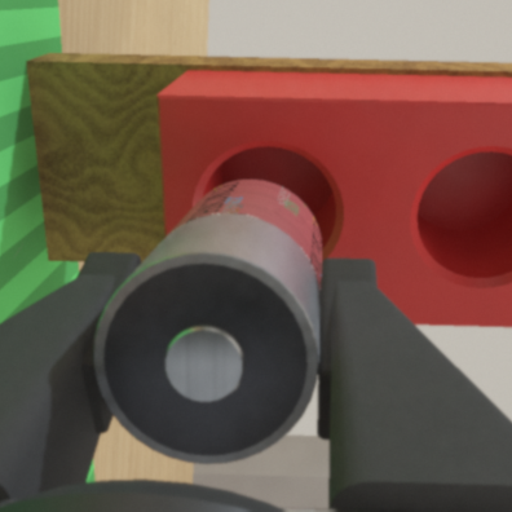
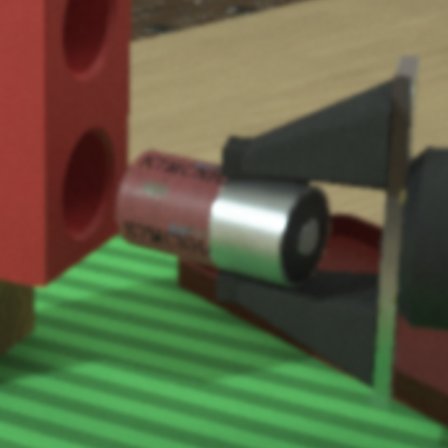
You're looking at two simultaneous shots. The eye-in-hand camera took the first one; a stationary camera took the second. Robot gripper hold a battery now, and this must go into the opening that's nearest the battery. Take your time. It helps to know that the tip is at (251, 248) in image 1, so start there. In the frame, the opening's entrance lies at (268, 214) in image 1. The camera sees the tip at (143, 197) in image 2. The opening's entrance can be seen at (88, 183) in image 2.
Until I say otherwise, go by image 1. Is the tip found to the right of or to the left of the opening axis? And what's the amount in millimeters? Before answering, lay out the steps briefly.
Tip at (251, 248), opening at (268, 214)
Gap along the axis ≈ 19.9 mm
Pushed straight in, it lands at (260, 217)
Its miss has a component of 7.0 px to the left
Scale that way ≈ 3.84 px/mm
Offset = 7.0 / 3.84 = 1.8 mm
Answer: 1.8 mm left
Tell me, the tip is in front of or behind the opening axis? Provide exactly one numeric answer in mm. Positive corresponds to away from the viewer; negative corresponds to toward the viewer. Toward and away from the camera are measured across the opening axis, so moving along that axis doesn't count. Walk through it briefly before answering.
Image 1: tip at (251, 248), opening at (268, 214)
Image 2: tip at (143, 197), opening at (88, 183)
Let g be the gap along the axis, d the offset away from image 1's camera, and s the offset to the right in image 1
s ≈ -1.8 mm
In image 1 it looks 8.7 mm out along the axis: 0.37 g + 0.93 d + 0.01 s = 8.7
In image 2 it looks 18.7 mm out along the axis: 0.91 g + 0.42 d - 0.06 s = 18.7
Solving: g = 19.7 mm, d = 1.5 mm
Answer: 1.5
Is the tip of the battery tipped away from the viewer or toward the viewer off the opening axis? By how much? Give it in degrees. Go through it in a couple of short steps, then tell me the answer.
Tip at (251, 248)
50 mm back along its center line: (217, 332)
If it were straight, that would be at (217, 373)
The difference has a component of 37.8 px toward the viewer
At about 5.34 px/mm, that's 37.8 / 5.34 = 7.1 mm
Its back end leans asin(7.1 / 50) = 8° that way, so its tip points away from the viewer
Answer: 8° away
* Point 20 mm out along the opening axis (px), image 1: (260, 245)
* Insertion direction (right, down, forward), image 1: [0.02, -0.30, 0.95]
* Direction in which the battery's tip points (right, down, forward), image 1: [0.01, -0.16, 0.99]
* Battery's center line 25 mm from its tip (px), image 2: (207, 213)
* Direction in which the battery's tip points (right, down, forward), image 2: [-0.76, -0.20, 0.62]
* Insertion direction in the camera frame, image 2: [-0.84, -0.16, 0.51]
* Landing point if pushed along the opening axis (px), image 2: (90, 188)
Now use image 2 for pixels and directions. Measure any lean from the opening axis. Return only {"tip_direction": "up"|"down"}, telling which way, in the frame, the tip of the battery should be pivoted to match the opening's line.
{"tip_direction": "down"}
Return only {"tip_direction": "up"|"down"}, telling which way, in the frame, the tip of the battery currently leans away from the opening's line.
{"tip_direction": "up"}
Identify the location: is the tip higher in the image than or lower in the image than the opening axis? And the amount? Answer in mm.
1.6 mm lower
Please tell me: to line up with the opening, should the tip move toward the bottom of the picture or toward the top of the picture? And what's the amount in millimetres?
1.6 mm up
